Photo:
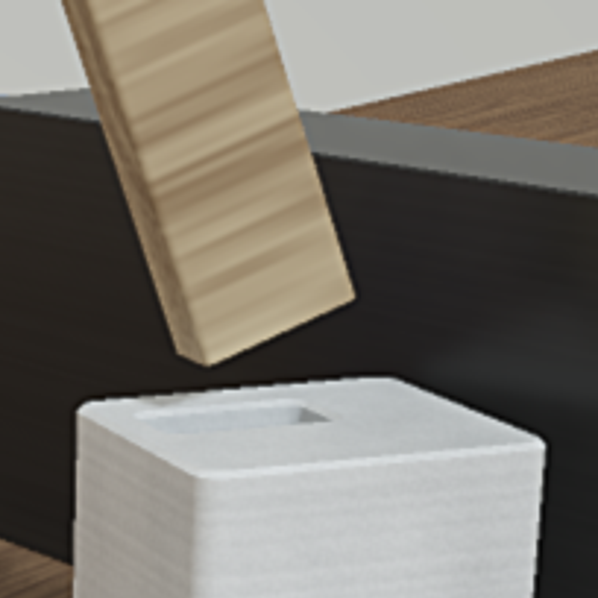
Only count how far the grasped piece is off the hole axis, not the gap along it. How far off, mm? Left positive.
-4.1 mm
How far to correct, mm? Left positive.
4.1 mm
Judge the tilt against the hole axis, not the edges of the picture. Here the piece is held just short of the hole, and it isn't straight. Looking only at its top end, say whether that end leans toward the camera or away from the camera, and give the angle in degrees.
Toward the camera, 8°
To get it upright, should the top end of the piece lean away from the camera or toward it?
away
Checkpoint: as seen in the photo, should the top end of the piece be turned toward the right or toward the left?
right
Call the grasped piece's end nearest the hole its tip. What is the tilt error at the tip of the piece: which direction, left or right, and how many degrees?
Right, 19°
